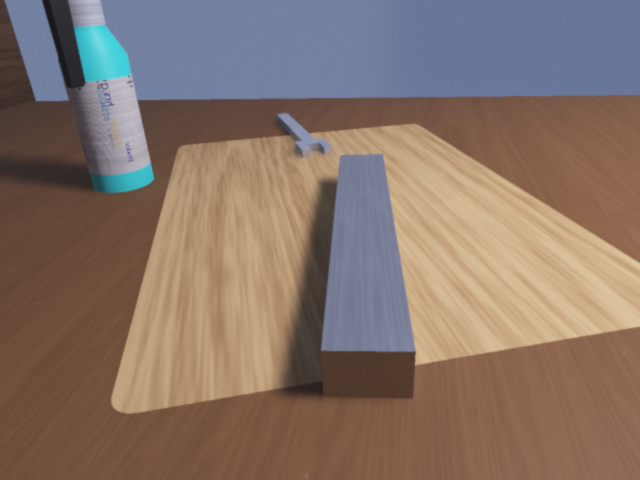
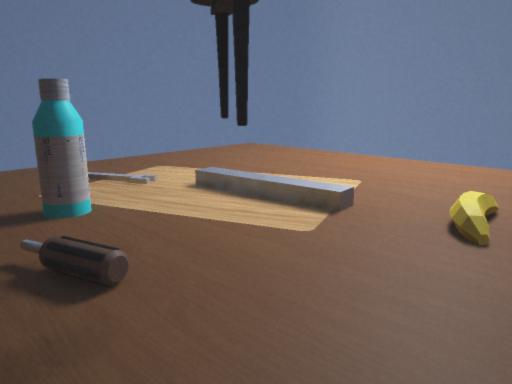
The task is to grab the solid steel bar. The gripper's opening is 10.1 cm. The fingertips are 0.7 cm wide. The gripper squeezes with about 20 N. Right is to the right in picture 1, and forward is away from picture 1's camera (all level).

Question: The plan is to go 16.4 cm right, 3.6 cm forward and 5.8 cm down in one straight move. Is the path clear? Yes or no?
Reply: Yes
